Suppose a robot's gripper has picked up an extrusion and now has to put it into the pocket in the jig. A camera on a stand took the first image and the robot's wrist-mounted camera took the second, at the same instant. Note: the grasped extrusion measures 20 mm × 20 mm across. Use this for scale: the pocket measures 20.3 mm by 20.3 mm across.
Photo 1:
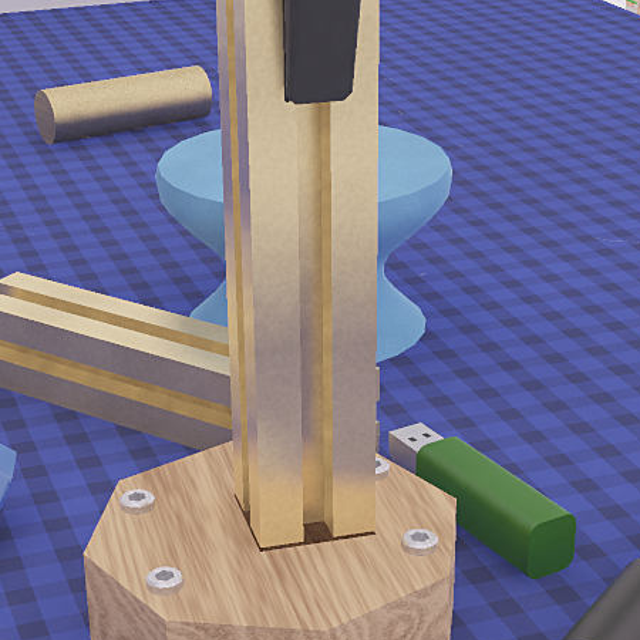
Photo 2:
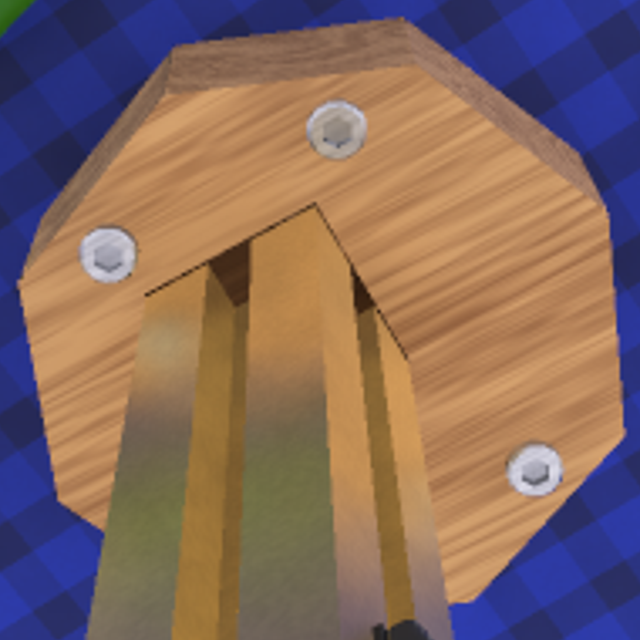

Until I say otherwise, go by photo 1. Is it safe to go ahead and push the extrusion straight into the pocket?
Yes. It's lined up and straight, so guide it straight in.
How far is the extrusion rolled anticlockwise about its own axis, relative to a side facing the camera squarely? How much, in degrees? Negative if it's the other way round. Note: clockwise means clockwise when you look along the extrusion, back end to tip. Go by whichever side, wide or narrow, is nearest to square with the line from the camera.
14.4
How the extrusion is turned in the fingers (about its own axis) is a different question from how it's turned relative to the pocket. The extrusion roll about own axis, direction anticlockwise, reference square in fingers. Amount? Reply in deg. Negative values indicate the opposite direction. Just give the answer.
0.0
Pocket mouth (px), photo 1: (303, 513)
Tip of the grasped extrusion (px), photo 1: (303, 510)
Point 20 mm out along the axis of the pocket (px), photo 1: (301, 411)
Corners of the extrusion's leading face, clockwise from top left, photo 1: (234, 491), (342, 476), (375, 530), (260, 547)
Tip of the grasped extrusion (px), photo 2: (278, 330)
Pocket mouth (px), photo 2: (278, 328)
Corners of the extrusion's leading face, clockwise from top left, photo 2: (146, 297), (314, 206), (408, 363), (243, 449)
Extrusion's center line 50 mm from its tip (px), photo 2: (278, 565)
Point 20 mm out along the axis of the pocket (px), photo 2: (278, 407)
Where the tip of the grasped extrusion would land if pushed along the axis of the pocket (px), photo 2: (278, 328)
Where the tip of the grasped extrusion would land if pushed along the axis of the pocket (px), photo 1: (303, 513)
